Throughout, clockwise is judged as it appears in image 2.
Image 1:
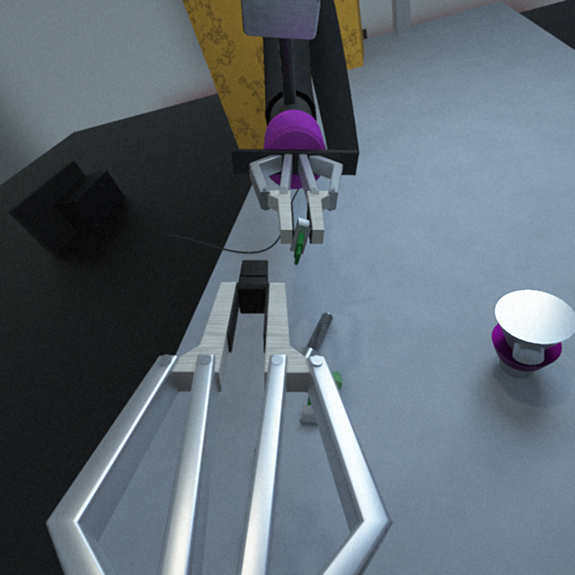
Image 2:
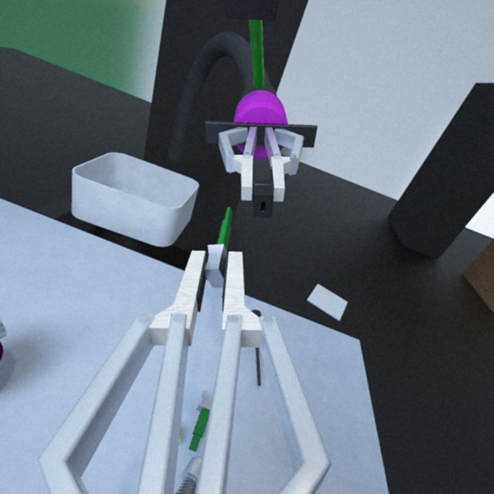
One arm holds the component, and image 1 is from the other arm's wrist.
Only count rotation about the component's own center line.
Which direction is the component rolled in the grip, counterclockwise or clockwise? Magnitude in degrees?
Counterclockwise, 14°

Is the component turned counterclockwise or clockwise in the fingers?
Counterclockwise
